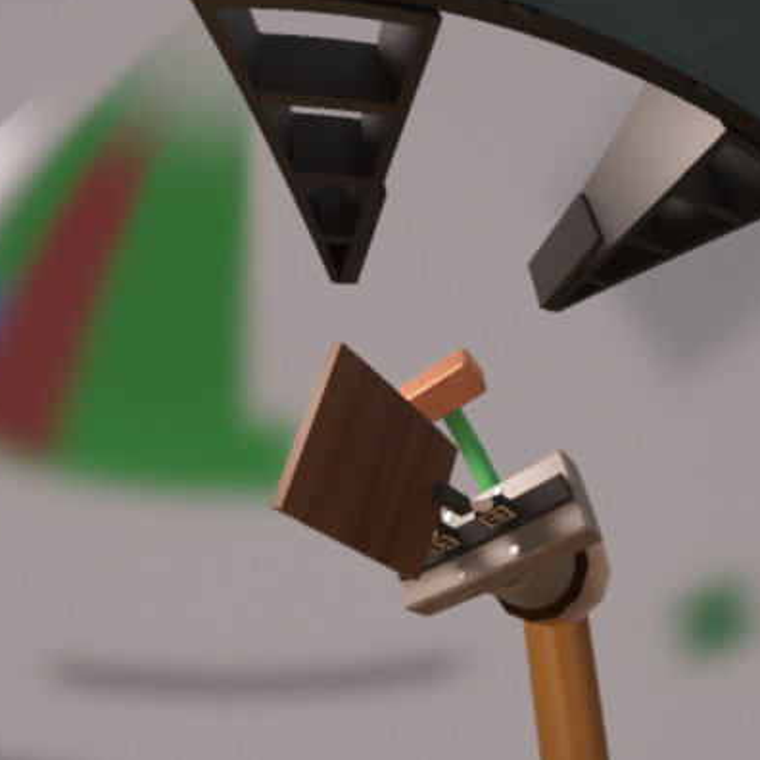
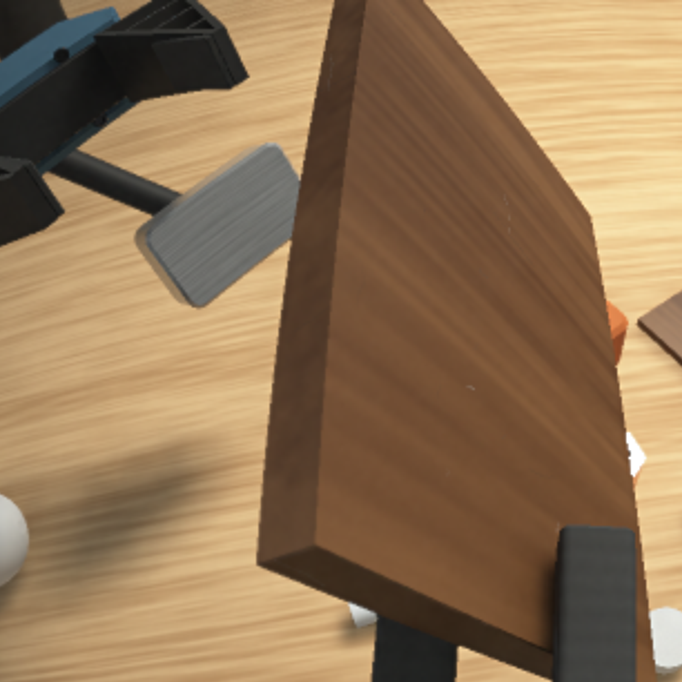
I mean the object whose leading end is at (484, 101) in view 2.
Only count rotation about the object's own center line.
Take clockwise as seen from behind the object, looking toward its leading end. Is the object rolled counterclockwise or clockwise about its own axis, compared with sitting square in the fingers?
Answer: Counterclockwise
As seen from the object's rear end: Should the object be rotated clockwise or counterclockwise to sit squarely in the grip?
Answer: Clockwise
